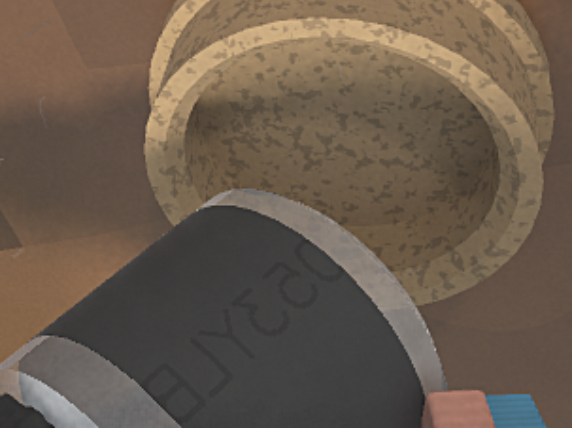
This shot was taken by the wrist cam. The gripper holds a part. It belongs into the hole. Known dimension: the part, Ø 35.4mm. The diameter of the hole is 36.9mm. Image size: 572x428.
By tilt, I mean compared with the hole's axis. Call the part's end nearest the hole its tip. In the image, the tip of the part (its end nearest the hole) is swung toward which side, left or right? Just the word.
right
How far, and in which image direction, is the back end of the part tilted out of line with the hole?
32.0° to the left
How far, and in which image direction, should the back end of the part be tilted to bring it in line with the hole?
32.0° to the right
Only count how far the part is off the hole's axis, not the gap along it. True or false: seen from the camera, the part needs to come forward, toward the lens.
True
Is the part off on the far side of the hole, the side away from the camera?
Yes
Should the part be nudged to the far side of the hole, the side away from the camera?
No
